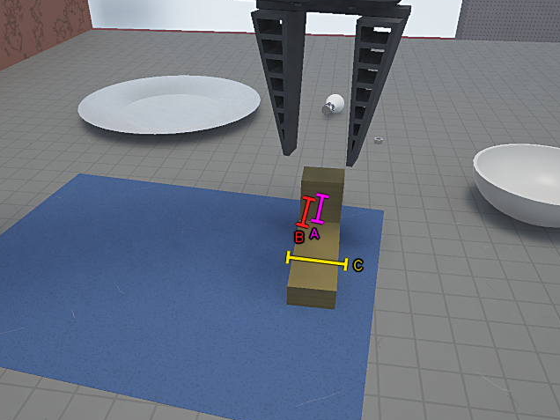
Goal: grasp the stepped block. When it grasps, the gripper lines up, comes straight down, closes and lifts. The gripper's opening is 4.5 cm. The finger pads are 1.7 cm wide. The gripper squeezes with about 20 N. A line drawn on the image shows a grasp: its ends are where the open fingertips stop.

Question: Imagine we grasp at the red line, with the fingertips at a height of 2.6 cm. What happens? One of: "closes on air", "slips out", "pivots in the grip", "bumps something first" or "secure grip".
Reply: bumps something first
